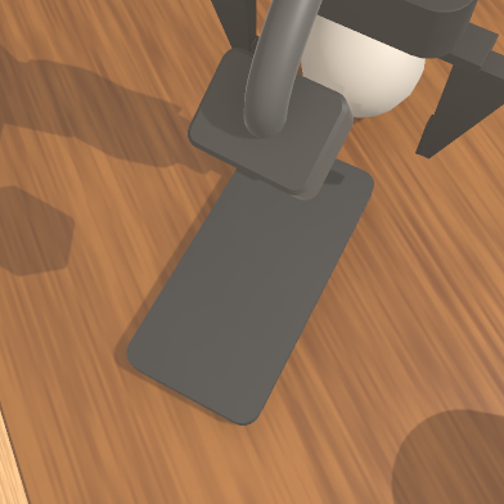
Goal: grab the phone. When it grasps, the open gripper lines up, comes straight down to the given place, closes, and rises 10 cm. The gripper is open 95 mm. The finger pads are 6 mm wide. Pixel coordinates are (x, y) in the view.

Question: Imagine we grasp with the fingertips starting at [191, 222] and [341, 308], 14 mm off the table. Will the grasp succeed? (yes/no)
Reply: no
